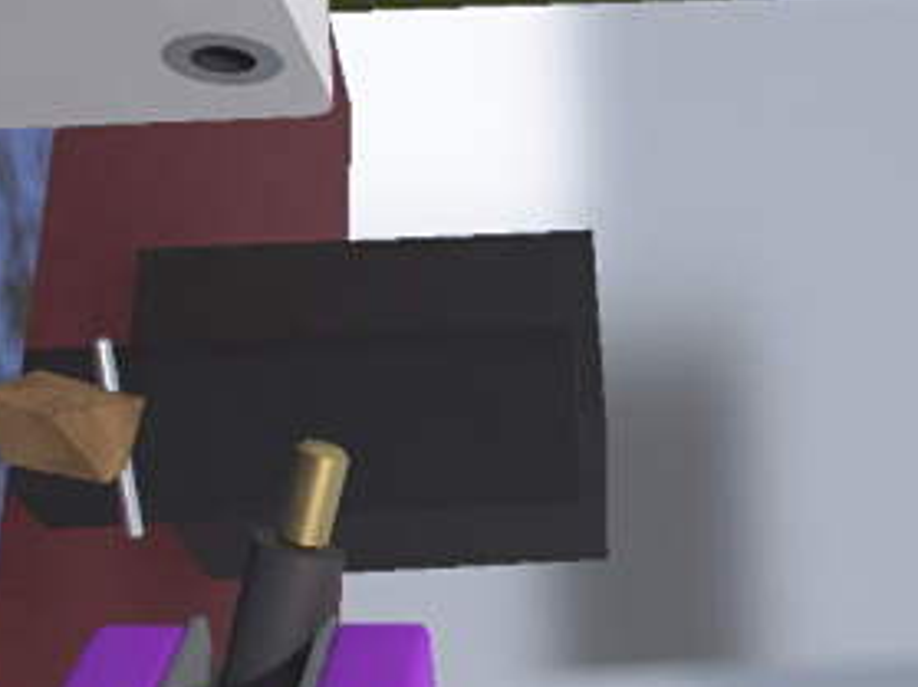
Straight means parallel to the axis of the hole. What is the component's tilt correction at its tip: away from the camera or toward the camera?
The tip needs 19° away from the camera.
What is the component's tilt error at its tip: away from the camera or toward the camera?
The tip is off by 19° toward the camera.
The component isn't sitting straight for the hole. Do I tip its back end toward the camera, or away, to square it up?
Toward
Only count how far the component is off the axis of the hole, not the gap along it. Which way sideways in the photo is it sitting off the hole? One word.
right
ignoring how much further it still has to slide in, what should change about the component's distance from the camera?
make it closer
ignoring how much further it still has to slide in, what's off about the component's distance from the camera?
it's too far
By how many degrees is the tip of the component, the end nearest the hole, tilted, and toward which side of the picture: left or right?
16° to the right
